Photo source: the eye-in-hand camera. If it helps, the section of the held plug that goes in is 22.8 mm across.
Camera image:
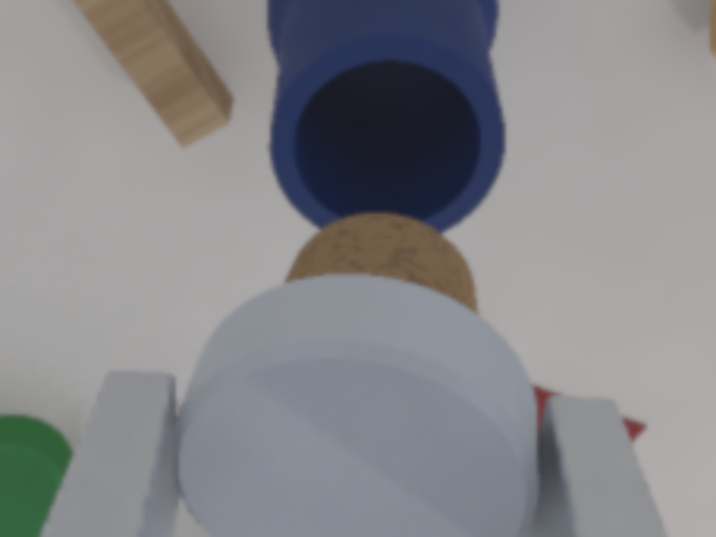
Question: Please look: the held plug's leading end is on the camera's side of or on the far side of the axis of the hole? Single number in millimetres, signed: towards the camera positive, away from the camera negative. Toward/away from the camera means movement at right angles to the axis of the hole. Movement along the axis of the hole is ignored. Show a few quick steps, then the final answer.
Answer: Leading end at (381, 293), hole at (386, 148)
Gap along the axis ≈ 25.8 mm
Pushed straight in, it lands at (378, 169)
Its miss has a component of 20.3 px away from the camera
Scale that way ≈ 7.14 px/mm
Offset = 20.3 / 7.14 = 2.8 mm
So: -2.8
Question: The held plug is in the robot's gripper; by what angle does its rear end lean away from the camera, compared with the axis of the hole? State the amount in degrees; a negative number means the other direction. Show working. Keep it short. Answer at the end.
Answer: If it were straight, the held plug would be seen about 37° from end-on
It's seen about 36° from end-on
Its rear end leans 37 - 36 = 1° towards the camera, so its leading end points away from the camera
So: -1
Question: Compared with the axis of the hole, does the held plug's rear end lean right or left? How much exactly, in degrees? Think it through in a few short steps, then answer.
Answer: Leading end at (381, 293)
20 mm back along its center line: (360, 421)
If it were straight, that would be at (384, 424)
The difference has a component of 24.1 px left
At about 10.86 px/mm, that's 24.1 / 10.86 = 2.2 mm
Its rear end leans asin(2.2 / 20) = 6° that way, so its leading end points right
So: 6 deg left
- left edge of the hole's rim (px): (293, 153)
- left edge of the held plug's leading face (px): (289, 291)
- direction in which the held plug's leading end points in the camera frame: [0.15, -0.65, 0.75]
